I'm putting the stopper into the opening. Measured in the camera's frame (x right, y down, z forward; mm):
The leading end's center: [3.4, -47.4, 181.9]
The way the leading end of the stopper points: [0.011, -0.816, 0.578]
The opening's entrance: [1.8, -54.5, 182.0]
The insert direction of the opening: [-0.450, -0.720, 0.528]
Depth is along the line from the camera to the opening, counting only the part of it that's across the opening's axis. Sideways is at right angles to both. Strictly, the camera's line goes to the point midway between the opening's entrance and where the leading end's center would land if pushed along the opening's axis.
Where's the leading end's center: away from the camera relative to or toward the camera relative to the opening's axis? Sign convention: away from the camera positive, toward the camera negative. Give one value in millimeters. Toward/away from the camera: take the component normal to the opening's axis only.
3.0
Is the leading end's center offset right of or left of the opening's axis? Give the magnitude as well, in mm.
3.1 mm left
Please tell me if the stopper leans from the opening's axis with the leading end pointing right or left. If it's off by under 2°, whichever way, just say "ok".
Right
